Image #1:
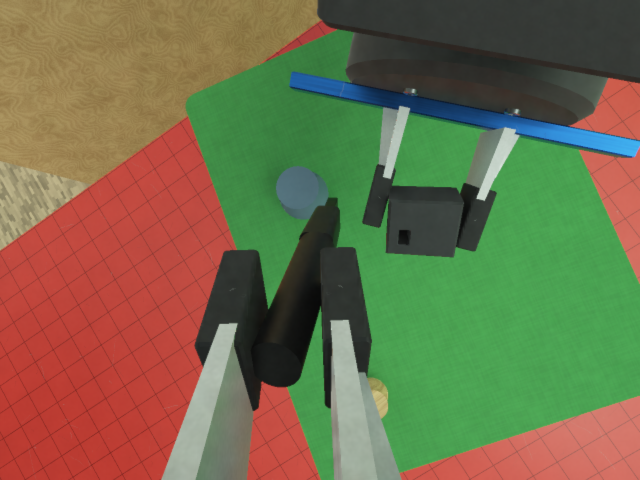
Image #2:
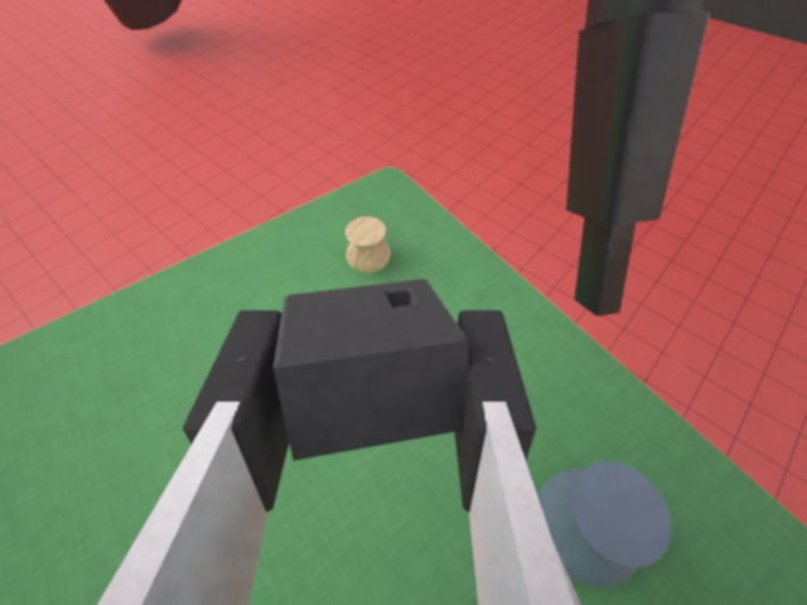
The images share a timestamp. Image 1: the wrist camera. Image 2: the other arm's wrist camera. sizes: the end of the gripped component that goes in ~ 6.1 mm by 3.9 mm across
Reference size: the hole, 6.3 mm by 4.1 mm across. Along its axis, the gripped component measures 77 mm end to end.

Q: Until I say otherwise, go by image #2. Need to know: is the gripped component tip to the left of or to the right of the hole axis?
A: Right
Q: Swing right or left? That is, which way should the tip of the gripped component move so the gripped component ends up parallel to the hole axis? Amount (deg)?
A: 1° left
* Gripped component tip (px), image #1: (333, 204)
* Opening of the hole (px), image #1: (404, 237)
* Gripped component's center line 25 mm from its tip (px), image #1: (322, 234)
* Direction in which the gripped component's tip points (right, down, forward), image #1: [0.17, -0.46, 0.87]
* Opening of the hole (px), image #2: (401, 297)
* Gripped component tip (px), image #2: (595, 306)
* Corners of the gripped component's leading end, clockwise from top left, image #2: (572, 299), (595, 296), (621, 313), (596, 317)
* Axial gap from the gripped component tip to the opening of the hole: 0 mm
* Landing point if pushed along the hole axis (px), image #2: (595, 307)
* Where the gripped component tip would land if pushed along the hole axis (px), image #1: (333, 204)
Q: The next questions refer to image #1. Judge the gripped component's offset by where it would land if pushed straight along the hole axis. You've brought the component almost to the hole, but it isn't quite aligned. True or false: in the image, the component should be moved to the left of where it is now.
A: False
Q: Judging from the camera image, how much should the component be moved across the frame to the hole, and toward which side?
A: 28 mm toward the right
